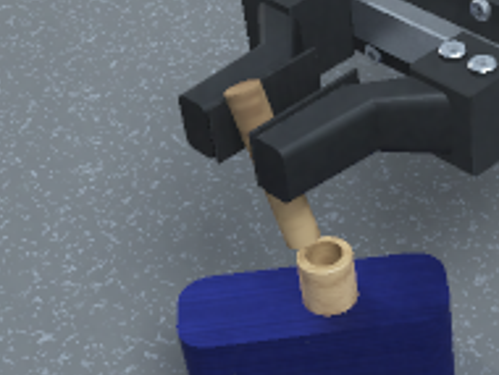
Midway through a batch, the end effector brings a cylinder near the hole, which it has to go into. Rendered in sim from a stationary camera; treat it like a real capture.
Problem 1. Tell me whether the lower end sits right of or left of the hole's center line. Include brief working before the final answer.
Lower end at [304, 240], hole at [324, 253]
Gap along the axis ≈ 3.5 mm
Pushed straight in, it lands at [306, 252]
Its miss has a component of 17.9 px left
Scale that way ≈ 4.83 px/mm
Offset = 17.9 / 4.83 = 3.7 mm
So: Left

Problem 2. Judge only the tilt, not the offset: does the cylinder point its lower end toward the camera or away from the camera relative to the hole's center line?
Toward

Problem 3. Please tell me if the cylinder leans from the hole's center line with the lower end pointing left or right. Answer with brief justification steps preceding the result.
Lower end at [304, 240]
30 mm back along its center line: [251, 110]
If it were straight, that would be at [285, 124]
The difference has a component of 32.4 px left
At about 5.2 px/mm, that's 32.4 / 5.2 = 6.2 mm
Its top leans asin(6.2 / 30) = 12° that way, so its lower end points right
So: Right

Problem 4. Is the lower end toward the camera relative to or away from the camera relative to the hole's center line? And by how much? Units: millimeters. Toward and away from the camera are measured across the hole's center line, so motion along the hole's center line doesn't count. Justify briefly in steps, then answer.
Lower end at [304, 240], hole at [324, 253]
Gap along the axis ≈ 3.5 mm
Pushed straight in, it lands at [306, 252]
Its miss has a component of 3.5 px away from the camera
Scale that way ≈ 3.13 px/mm
Offset = 3.5 / 3.13 = 1.1 mm
So: Away, 1.1 mm
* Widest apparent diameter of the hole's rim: 38 px
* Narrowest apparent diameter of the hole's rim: 25 px
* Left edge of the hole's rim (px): [305, 256]
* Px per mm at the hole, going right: 4.8
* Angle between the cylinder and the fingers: 89 degrees
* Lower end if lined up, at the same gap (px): [322, 241]
